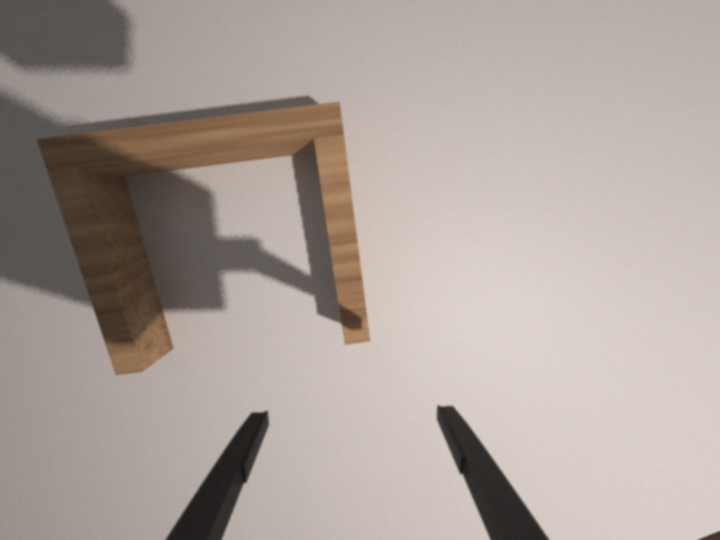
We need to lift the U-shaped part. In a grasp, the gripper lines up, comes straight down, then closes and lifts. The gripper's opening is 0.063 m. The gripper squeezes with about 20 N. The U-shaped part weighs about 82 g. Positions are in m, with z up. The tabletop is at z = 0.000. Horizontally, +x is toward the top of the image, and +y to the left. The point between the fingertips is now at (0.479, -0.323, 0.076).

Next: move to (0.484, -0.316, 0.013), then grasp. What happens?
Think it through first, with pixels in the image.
Open fingertips: (287, 332) and (393, 330)
Their height above the table: 0.013 m
Way in: clear.
The fingers overlap it by 0.014 m from their tips.
Width at the pads: 0.014 m
Once gripped, the pads press on it head-on.
Weight: about 82 g
Center of mass: (223, 216), 0.098 m horizontally from the middle of where it's gripped
The pads can hold that.
Answer: It's held firmly, and lifts cleanly.
